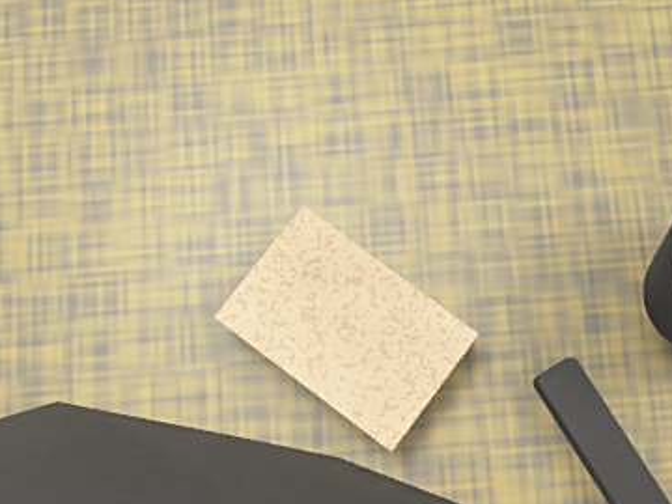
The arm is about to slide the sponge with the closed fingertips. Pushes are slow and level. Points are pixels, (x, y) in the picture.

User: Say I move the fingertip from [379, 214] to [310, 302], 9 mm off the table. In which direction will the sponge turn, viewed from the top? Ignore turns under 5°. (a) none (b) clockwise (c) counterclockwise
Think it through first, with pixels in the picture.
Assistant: In the picture, it goes mostly down.
The center of mass is at [348, 329].
The push's line passes left of the center of mass.
Pushing down, left of the center of mass, turns it counterclockwise.
Answer: c
